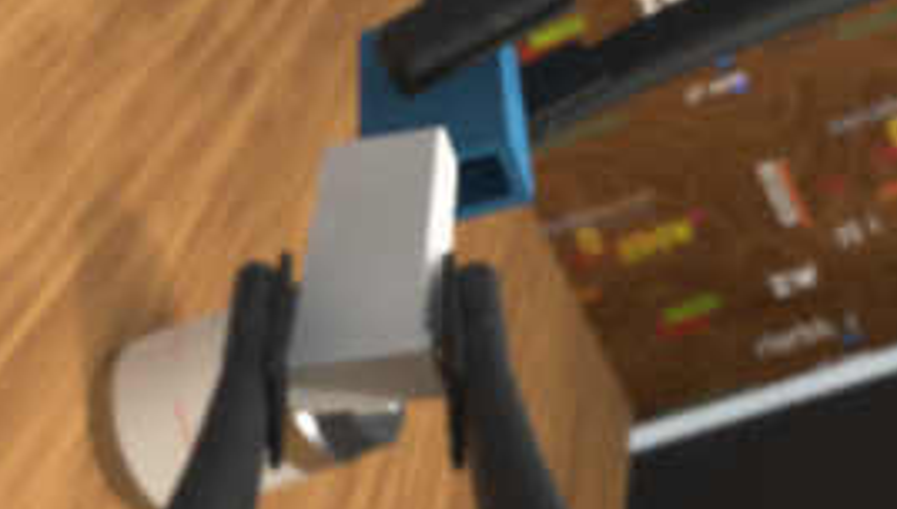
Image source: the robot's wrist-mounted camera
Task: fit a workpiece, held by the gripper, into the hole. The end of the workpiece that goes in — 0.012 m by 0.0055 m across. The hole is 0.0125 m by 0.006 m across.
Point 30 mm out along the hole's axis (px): (458, 424)
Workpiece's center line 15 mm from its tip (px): (375, 268)
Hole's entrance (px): (446, 189)
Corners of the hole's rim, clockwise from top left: (377, 182), (498, 152), (514, 195), (395, 225)

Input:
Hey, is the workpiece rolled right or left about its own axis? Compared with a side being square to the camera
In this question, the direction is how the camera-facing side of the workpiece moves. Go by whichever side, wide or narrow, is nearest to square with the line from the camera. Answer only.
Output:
Left

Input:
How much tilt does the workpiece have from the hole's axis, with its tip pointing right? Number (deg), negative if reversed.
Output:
+5.5

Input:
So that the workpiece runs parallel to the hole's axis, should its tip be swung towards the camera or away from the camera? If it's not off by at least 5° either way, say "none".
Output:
none
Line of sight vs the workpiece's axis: 42.6°

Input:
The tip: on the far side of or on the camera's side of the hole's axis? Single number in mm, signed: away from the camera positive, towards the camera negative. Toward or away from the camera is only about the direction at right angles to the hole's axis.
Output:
-6.5
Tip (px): (389, 155)

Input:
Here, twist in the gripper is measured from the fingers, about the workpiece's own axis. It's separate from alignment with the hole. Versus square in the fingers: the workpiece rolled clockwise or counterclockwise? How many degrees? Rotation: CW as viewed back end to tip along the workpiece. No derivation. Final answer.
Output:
17.0° counterclockwise

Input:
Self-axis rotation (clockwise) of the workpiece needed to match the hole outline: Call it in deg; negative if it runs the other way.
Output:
-1.8

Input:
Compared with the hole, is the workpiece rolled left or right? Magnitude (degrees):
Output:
1.8° right
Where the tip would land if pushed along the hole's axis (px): (389, 140)
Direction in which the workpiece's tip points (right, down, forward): [0.09, -0.61, 0.79]
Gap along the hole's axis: 2.2 mm
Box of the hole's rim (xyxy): [377, 152, 514, 225]
